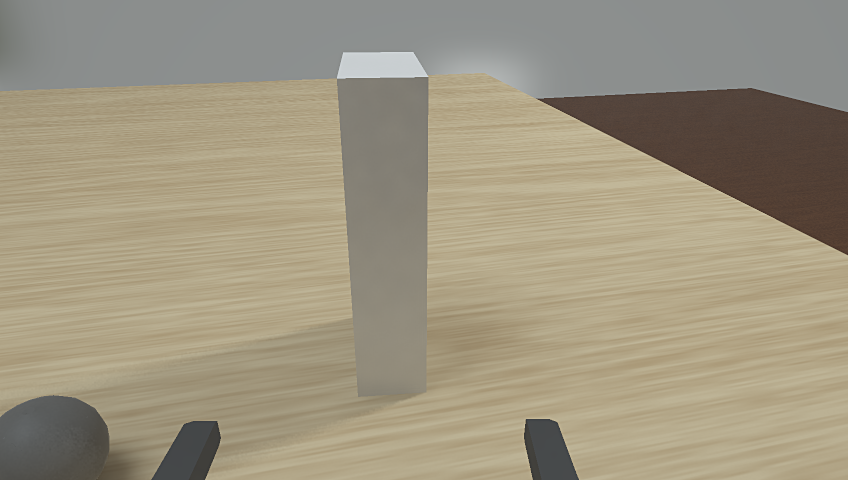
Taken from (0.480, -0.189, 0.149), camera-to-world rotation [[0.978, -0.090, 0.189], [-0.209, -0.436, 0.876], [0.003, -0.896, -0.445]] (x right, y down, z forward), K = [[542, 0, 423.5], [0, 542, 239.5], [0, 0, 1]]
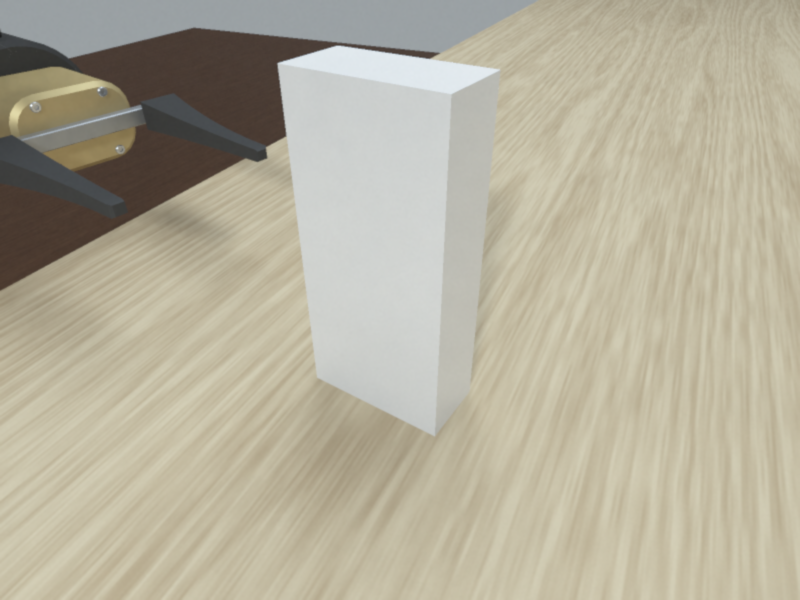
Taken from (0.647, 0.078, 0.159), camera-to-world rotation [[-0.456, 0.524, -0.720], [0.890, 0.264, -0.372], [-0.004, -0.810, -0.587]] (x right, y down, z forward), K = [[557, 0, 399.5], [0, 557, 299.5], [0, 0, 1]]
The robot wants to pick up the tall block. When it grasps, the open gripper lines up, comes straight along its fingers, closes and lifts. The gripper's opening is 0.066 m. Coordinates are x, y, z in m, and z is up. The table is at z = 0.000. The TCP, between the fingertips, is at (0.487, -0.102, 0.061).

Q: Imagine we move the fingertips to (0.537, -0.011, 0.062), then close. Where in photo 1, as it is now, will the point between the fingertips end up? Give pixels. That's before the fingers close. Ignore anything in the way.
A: (472, 227)

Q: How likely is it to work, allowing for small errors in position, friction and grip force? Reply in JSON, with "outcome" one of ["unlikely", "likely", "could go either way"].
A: {"outcome": "unlikely"}
